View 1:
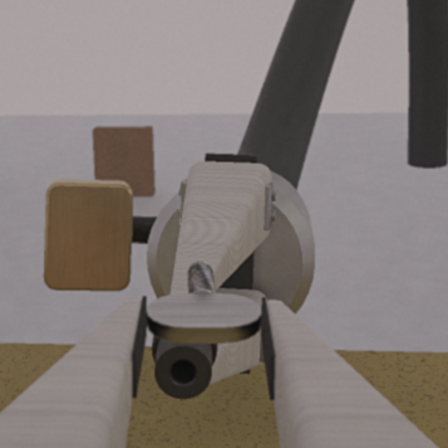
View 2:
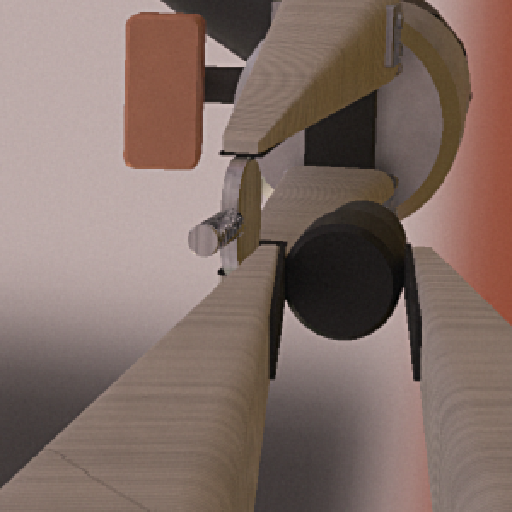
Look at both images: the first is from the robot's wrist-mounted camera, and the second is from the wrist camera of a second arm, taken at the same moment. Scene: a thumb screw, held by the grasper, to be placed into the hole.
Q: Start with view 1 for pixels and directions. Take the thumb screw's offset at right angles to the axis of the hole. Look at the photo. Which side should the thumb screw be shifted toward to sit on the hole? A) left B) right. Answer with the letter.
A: A

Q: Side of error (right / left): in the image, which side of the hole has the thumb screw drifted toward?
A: Right

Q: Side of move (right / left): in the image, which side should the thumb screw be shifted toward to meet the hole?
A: Left

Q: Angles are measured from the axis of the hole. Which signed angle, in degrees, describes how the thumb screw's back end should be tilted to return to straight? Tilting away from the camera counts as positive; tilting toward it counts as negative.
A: -2°

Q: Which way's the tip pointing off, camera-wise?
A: Toward the camera.

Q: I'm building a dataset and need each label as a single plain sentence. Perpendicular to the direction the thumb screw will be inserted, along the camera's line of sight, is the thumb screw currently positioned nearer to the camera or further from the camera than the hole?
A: It is positioned nearer to the camera.

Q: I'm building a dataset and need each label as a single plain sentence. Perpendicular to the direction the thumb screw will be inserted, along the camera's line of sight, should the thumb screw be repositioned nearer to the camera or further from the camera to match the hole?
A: It should be repositioned further from the camera.

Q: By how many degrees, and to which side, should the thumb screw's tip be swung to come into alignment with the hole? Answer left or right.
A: 2 degrees, right
